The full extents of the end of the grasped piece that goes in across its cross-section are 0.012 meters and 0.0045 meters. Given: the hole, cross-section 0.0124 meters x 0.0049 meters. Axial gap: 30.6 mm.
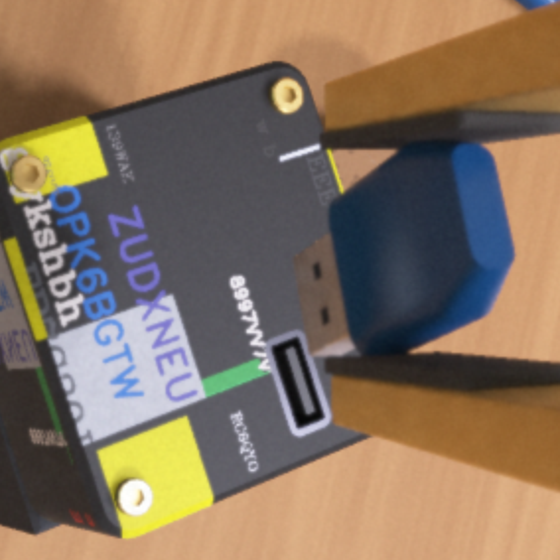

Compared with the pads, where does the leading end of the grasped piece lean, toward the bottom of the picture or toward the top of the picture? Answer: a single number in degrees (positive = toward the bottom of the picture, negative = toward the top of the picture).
17

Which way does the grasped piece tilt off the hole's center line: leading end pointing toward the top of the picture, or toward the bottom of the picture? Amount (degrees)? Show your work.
Leading end at (316, 306)
30 mm back along its center line: (453, 223)
If it were straight, that would be at (475, 285)
The difference has a component of 63.4 px toward the top of the picture
At about 10.32 px/mm, that's 63.4 / 10.32 = 6.1 mm
Its rear end leans asin(6.1 / 30) = 12° that way, so its leading end points toward the bottom of the picture
Answer: Down, 12°

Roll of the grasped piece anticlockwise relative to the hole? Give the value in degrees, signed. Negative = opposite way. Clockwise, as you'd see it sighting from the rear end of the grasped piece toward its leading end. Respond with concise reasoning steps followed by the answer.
Across its leading end, its midline runs from (308, 257) to (325, 355)
Matched to the hole, that would run from (295, 259) to (338, 353)
So it's rolled about 16° clockwise
Answer: -16

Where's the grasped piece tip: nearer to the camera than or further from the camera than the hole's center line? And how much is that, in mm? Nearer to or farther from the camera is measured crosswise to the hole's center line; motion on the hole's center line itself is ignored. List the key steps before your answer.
Leading end at (316, 306), hole at (297, 382)
Gap along the axis ≈ 30.6 mm
Pushed straight in, it lands at (203, 320)
Its miss has a component of 88.8 px nearer to the camera
Scale that way ≈ 6.39 px/mm
Offset = 88.8 / 6.39 = 13.9 mm
Answer: Nearer, 13.9 mm

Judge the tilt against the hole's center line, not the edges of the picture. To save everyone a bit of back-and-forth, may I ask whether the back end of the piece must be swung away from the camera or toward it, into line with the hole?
Away

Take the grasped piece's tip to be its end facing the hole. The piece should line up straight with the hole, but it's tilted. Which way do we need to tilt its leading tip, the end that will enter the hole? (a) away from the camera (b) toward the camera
b

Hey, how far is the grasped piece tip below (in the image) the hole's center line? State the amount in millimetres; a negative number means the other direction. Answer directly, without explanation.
-9.6

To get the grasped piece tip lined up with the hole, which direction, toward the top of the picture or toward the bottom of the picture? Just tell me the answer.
Down

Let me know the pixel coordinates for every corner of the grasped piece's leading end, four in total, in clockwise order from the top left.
(291, 257), (325, 256), (342, 354), (308, 357)

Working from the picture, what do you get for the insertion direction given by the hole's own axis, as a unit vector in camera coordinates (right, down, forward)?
[-0.34, 0.11, 0.93]

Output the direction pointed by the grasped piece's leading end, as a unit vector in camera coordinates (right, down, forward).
[-0.28, 0.31, 0.91]

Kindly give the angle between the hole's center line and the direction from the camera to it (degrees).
29°

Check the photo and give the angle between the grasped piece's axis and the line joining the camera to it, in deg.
31°

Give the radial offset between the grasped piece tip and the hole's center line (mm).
16.9 mm
